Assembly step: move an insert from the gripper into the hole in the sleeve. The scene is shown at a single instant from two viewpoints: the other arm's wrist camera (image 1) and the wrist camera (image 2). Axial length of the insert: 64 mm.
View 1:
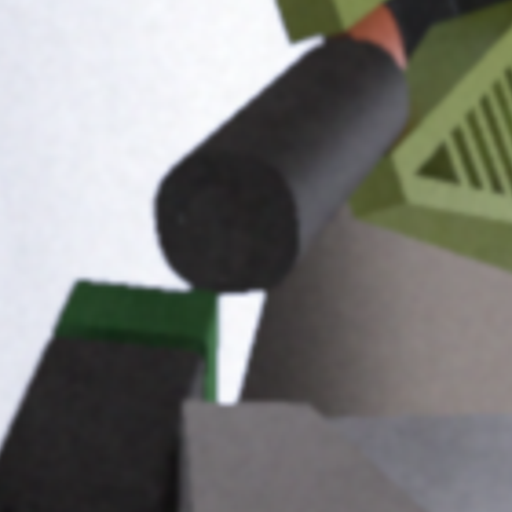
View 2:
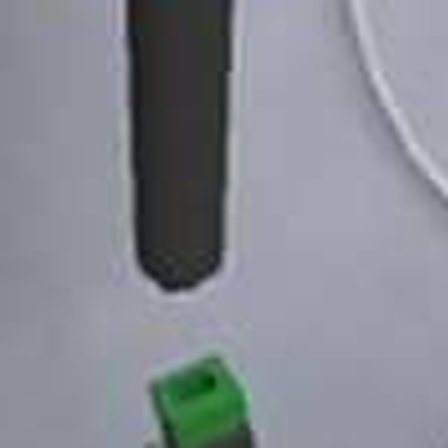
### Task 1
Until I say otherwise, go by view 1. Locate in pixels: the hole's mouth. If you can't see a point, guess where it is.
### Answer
(145, 363)

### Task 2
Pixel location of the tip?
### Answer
(206, 244)

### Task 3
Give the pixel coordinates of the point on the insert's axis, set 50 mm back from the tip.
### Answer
(351, 92)

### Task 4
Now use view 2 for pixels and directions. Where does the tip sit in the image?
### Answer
(179, 281)

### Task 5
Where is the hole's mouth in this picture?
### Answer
(194, 386)

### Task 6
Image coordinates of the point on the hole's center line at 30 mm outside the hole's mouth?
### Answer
(150, 224)

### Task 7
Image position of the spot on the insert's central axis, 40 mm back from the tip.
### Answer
(179, 22)

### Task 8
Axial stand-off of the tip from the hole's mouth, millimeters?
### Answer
20.1 mm

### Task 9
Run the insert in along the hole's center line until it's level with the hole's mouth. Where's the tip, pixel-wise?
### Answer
(206, 386)

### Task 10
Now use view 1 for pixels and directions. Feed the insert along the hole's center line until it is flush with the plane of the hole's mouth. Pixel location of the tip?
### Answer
(159, 385)

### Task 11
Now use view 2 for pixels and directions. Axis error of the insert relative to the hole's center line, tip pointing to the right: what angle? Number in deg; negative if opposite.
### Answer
-10

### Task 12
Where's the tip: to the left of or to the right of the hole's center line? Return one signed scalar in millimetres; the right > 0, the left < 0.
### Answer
1.6

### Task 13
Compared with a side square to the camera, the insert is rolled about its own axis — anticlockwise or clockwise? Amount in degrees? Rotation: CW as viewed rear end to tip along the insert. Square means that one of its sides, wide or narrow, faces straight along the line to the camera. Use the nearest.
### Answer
Hard to tell from this view: probably between 6° anticlockwise and 41° anticlockwise. I'd look again from closer, or from another side.

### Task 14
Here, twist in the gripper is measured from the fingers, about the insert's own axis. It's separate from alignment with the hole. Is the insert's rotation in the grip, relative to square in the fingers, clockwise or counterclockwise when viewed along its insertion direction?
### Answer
Counterclockwise

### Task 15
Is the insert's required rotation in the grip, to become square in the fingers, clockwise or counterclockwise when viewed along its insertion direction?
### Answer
Clockwise

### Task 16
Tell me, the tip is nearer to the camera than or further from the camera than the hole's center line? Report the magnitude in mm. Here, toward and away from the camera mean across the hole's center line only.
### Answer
nearer, 0.5 mm

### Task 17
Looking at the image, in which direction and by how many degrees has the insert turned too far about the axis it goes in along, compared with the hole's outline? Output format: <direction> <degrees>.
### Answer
clockwise 11

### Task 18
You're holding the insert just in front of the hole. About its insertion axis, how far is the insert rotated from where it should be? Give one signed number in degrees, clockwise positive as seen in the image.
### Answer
+11°

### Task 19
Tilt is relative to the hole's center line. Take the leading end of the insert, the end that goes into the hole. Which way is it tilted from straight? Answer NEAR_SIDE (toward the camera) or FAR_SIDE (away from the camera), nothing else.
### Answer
FAR_SIDE

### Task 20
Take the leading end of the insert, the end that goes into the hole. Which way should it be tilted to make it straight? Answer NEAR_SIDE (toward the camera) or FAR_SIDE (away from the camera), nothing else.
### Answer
NEAR_SIDE

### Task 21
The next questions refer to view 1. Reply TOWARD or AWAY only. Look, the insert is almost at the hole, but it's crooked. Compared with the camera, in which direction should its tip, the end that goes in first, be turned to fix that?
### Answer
AWAY

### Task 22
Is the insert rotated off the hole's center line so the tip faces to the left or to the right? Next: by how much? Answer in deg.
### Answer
left, 9°

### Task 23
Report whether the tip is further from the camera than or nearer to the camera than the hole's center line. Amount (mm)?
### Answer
further, 1.1 mm

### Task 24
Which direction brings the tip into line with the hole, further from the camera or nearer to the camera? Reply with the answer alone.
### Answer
nearer
